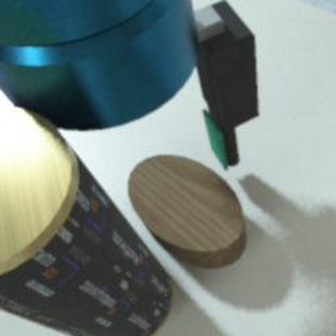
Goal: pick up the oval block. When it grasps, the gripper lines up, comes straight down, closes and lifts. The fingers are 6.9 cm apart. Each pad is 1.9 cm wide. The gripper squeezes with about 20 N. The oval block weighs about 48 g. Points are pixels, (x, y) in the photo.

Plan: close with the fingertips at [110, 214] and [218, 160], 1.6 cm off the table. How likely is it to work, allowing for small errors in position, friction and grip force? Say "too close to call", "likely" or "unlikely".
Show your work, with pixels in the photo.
Way in: clear.
The fingers overlap it by 1.3 cm from their tips.
Width at the pads: 4.5 cm
Once gripped, the pads press on it about 15° from head-on.
Weight: about 48 g
Center of mass: [189, 211], 2.1 cm horizontally from the middle of where it's gripped
The pads can hold that.
Answer: likely
